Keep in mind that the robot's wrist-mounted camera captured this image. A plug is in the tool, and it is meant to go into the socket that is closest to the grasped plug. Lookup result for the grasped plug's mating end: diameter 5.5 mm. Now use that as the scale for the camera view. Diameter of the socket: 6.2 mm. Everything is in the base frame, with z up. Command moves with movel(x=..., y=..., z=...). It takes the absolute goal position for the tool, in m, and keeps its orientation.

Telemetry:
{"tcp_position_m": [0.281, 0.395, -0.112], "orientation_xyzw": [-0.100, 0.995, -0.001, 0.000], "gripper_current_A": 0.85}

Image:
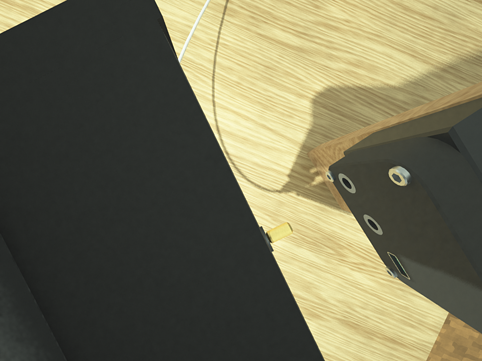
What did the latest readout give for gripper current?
0.85 A
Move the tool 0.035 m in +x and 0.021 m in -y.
movel(x=0.316, y=0.374, z=-0.112)
